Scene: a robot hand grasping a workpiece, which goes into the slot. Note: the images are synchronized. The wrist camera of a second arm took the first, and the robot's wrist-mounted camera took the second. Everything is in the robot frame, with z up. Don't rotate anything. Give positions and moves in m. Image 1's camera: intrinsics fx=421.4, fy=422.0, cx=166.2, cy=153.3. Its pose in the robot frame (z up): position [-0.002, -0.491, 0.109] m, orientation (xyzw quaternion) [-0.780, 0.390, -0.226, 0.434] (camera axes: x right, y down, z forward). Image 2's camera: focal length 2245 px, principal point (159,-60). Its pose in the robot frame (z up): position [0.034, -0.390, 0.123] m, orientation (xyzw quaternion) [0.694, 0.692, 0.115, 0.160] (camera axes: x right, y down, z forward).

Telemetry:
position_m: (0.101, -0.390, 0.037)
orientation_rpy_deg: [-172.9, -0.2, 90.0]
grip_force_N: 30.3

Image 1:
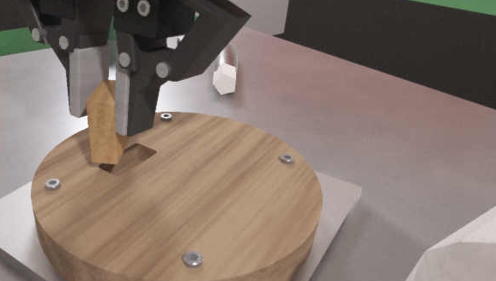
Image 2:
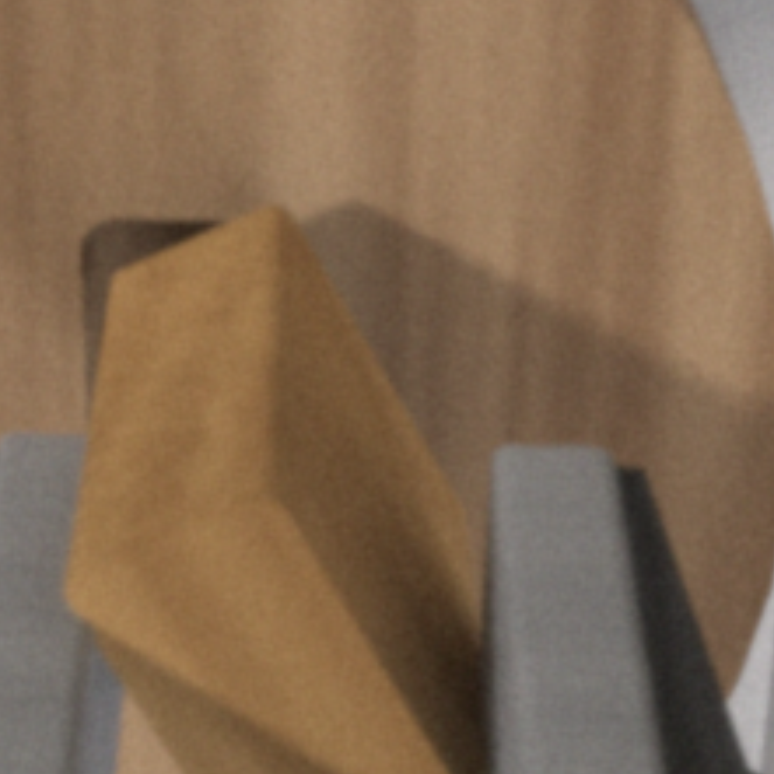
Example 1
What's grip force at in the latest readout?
30.3 N
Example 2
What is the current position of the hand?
(0.101, -0.390, 0.037)
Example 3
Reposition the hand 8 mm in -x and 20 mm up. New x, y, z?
(0.093, -0.390, 0.057)
